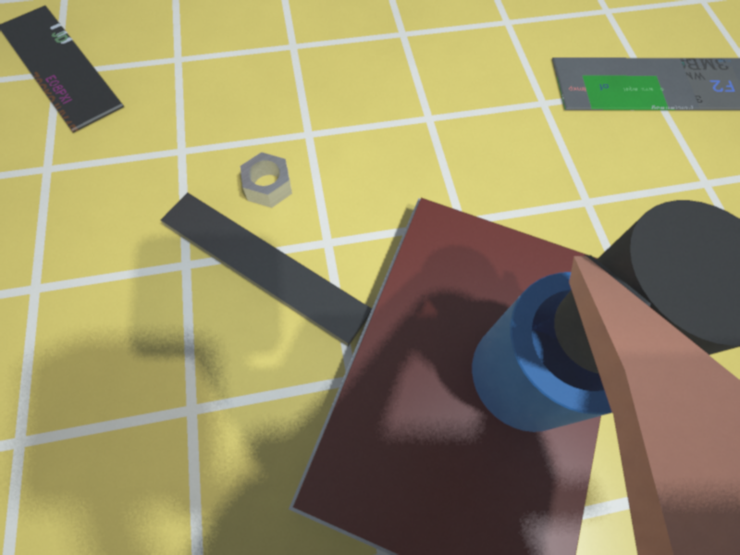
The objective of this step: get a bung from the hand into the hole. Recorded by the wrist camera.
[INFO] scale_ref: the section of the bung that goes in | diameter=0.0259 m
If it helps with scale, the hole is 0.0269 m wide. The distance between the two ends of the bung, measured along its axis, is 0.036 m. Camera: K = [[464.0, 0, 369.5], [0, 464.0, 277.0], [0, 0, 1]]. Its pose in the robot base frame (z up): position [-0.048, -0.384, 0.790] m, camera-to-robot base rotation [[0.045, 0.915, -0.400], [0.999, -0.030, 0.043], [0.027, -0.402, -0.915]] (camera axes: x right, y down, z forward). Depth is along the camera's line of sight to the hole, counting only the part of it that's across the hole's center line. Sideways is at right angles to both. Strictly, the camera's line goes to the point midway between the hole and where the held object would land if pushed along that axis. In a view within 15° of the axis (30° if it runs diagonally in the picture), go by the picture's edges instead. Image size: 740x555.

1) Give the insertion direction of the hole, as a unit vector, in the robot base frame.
[0.00, 0.00, -1.00]
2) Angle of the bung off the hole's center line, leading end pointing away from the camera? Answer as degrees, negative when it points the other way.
-3
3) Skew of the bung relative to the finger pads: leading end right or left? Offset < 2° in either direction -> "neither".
Left
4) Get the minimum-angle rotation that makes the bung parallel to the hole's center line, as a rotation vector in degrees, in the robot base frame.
[3, 0, 0]
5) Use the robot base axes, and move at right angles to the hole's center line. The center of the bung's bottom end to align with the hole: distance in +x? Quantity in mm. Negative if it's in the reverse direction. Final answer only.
0
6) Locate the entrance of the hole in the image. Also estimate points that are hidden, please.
[584, 338]
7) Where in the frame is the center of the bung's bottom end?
[597, 330]
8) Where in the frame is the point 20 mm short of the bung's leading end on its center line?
[648, 301]
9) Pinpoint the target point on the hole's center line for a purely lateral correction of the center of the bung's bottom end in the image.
[596, 330]
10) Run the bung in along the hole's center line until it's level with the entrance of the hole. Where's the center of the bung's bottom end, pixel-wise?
[584, 338]
